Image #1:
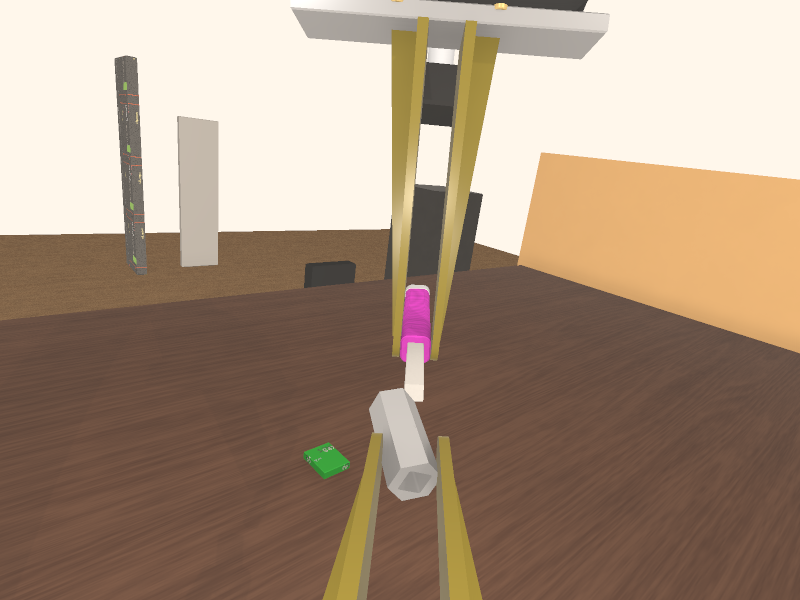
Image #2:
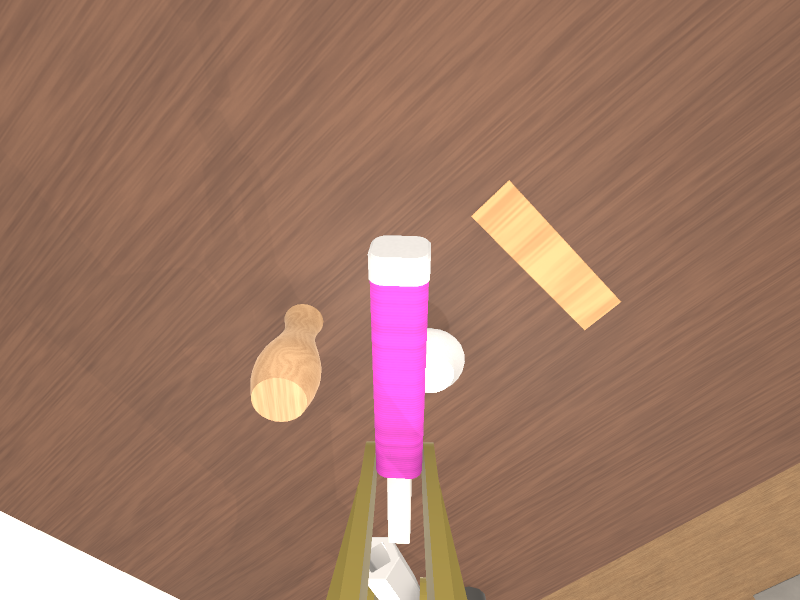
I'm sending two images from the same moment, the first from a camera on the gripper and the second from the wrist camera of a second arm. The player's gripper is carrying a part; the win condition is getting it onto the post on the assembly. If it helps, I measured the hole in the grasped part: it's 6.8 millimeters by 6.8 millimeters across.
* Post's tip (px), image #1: (413, 392)
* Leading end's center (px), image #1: (391, 404)
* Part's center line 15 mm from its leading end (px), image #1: (402, 440)
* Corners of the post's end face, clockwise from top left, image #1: (404, 384), (424, 384), (423, 401), (403, 400)
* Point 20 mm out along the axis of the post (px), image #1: (412, 430)
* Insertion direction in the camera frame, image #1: [0.05, -0.35, 0.93]
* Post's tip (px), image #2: (399, 533)
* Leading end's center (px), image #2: (377, 557)
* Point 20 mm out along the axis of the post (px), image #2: (399, 572)
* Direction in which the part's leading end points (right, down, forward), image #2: [-0.27, -0.77, -0.58]
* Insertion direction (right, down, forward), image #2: [0.00, -0.87, -0.49]
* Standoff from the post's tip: 9.9 mm
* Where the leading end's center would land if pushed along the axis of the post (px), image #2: (376, 537)
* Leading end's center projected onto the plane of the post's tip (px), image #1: (393, 387)

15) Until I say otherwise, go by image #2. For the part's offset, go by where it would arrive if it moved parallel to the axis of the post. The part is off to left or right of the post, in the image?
Left

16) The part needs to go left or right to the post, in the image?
Right

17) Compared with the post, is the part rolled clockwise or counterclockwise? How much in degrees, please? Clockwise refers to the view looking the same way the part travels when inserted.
26° clockwise

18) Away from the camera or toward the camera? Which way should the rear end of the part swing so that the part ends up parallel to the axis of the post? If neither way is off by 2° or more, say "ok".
Toward

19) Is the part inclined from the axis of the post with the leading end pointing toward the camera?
Yes

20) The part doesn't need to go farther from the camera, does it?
Yes, it does.

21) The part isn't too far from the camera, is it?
No, it isn't.

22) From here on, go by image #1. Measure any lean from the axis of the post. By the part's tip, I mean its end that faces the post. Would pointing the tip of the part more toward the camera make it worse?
Yes
